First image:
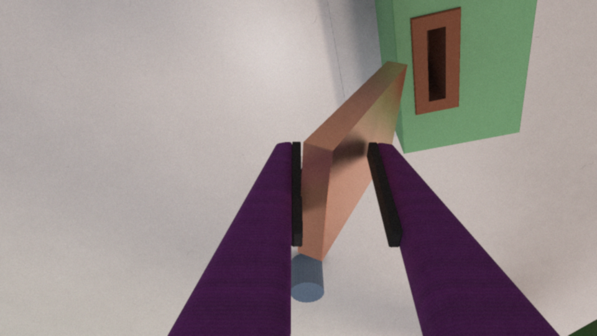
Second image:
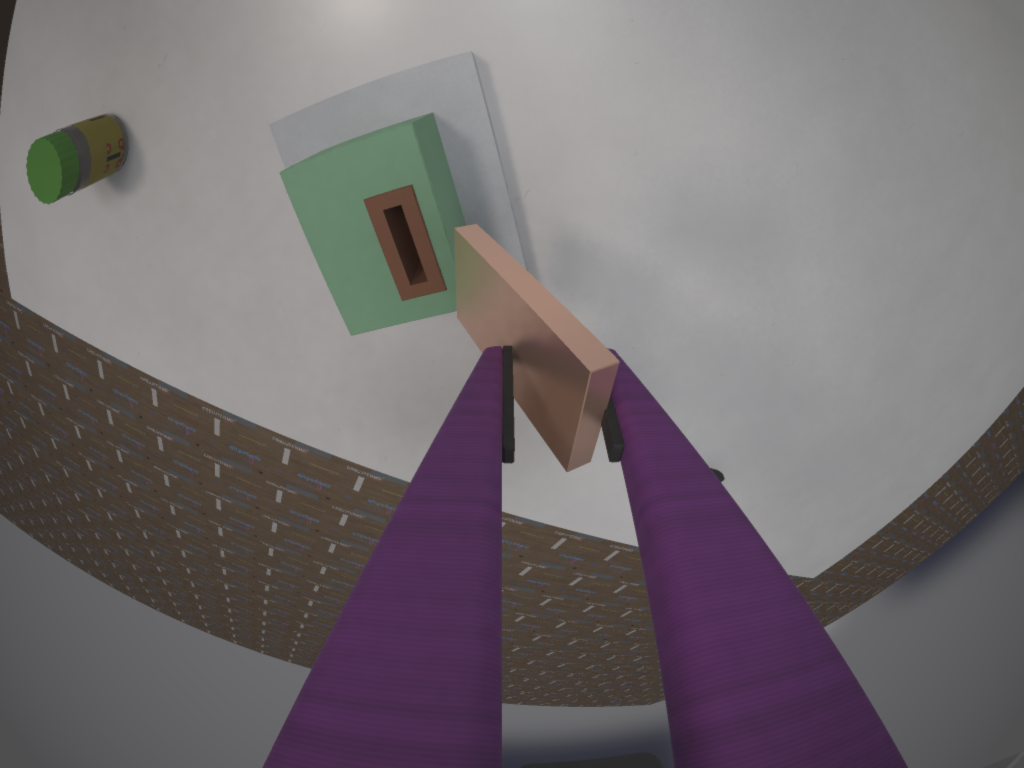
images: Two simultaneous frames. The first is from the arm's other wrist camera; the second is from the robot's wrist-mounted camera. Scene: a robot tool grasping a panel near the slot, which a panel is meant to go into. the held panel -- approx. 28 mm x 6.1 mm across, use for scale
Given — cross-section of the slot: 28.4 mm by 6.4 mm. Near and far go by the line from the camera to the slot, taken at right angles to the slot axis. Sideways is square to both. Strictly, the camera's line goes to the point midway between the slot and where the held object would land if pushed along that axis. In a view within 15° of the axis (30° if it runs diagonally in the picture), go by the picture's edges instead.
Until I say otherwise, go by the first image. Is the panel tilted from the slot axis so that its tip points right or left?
right
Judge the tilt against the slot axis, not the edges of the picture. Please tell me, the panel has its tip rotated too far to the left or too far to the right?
Too far to the right.
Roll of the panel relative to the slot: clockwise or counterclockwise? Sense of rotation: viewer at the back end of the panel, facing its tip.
clockwise
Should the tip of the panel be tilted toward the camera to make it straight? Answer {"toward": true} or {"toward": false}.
{"toward": true}
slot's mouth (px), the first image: [436, 66]
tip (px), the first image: [389, 106]
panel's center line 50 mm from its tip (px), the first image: [329, 185]
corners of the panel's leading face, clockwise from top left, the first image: [387, 60], [407, 64], [391, 147], [374, 142]
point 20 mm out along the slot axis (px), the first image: [454, 91]
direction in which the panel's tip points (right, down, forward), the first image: [0.44, -0.47, 0.77]
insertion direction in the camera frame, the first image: [-0.01, -0.61, 0.79]
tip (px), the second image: [465, 272]
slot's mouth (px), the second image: [405, 246]
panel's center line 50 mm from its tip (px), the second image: [566, 392]
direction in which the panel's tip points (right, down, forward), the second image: [-0.46, -0.62, 0.63]
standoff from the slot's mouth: 26.2 mm
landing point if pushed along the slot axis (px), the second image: [472, 239]
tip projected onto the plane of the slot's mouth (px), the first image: [376, 71]
